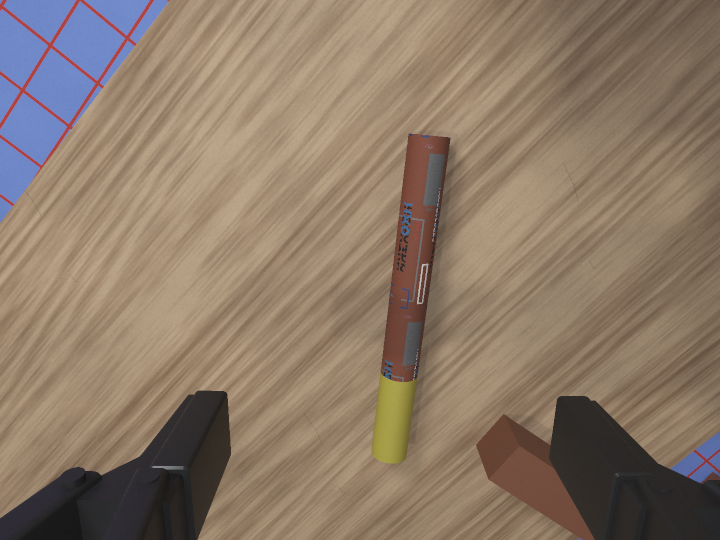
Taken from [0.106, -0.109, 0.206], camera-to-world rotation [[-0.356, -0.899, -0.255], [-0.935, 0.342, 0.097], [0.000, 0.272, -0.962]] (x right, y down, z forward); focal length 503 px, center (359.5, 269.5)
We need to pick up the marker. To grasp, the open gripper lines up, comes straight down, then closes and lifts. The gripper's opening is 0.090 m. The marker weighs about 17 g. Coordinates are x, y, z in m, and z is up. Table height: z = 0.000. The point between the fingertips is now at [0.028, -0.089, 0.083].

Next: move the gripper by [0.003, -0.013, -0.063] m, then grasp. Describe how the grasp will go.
The fingers miss it, and close on air.

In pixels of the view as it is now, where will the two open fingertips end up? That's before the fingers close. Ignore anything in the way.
[296, 316] and [523, 319]

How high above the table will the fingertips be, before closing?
0.019 m

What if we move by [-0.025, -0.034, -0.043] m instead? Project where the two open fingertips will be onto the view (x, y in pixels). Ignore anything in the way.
[372, 385] and [617, 388]

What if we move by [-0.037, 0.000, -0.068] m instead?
[305, 403] and [515, 407]

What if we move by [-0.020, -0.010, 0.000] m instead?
[291, 470] and [604, 474]

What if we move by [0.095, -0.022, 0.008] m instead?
[125, 41] and [552, 48]

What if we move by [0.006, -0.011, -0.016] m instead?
[268, 365] and [563, 369]

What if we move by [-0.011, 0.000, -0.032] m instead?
[266, 398] and [526, 402]
